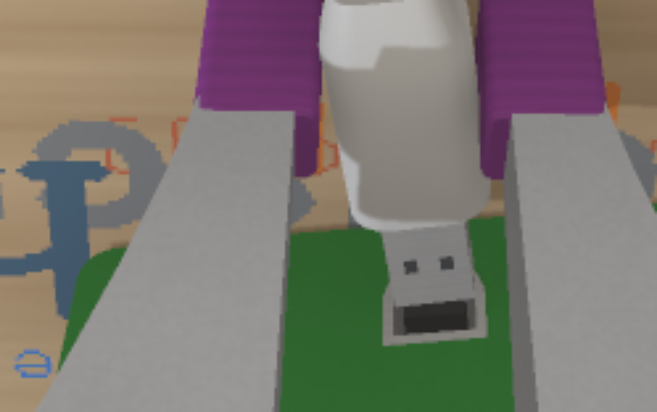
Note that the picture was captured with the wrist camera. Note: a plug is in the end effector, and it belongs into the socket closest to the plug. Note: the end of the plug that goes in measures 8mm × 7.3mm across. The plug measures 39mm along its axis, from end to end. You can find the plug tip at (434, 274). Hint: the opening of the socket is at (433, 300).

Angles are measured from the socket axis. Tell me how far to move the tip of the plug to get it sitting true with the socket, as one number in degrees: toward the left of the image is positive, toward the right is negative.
2°
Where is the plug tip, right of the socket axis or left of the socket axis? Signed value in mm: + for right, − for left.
0.4
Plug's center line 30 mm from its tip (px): (398, 52)
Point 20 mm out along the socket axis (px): (418, 158)
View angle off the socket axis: 39°
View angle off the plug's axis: 40°
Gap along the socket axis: 3.1 mm
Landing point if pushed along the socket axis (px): (437, 294)
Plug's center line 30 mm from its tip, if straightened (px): (411, 51)
